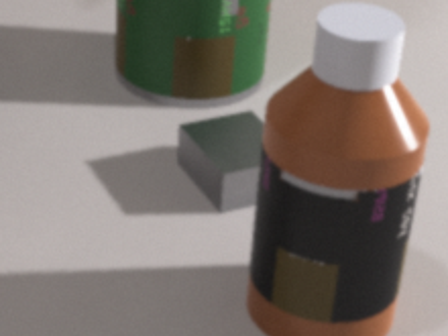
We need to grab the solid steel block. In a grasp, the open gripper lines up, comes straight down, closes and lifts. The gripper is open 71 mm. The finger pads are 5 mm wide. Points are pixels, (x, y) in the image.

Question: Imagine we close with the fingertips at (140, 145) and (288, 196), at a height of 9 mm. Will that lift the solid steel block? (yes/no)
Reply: no
